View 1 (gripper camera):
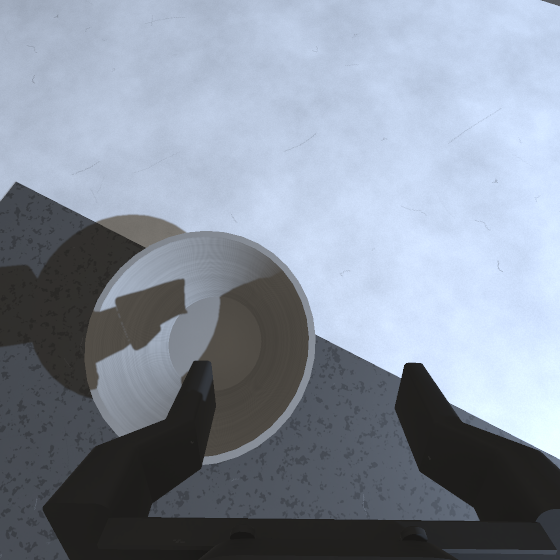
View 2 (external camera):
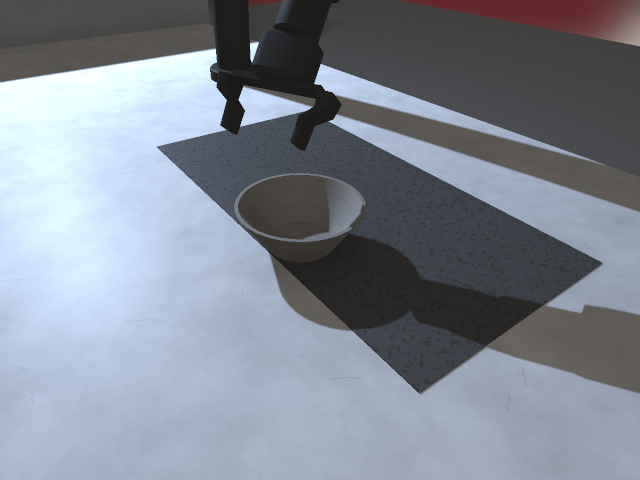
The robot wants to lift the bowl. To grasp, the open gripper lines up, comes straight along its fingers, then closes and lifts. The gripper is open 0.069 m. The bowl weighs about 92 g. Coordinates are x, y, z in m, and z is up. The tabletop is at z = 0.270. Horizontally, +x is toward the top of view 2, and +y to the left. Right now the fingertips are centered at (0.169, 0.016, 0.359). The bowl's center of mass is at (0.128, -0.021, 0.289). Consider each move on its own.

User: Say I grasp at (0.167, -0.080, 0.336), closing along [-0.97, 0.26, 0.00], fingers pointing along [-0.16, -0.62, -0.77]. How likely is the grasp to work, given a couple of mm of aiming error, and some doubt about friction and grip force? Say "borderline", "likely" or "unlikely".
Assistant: unlikely

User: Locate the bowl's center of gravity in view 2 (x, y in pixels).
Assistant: (300, 225)

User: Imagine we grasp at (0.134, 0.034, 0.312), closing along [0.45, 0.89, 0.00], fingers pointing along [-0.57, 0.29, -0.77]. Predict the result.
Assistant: It swings in the fingers, since they grip too far from its center of mass.
